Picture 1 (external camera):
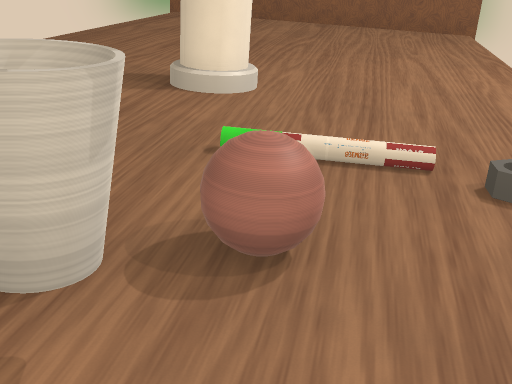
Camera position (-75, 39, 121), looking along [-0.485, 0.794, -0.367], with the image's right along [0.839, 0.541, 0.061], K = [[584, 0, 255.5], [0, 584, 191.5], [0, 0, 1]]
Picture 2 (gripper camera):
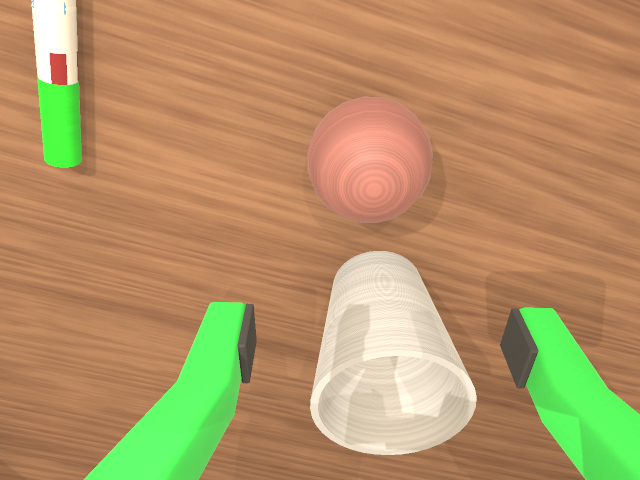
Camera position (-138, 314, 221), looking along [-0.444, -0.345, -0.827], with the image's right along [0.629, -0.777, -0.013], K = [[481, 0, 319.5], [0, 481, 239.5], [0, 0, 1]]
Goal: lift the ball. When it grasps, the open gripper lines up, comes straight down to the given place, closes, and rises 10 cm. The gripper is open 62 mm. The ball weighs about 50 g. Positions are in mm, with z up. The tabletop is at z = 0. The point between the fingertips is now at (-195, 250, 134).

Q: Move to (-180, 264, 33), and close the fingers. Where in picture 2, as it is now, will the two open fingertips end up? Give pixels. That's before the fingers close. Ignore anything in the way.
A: (279, 107) and (435, 109)

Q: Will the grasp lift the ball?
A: No
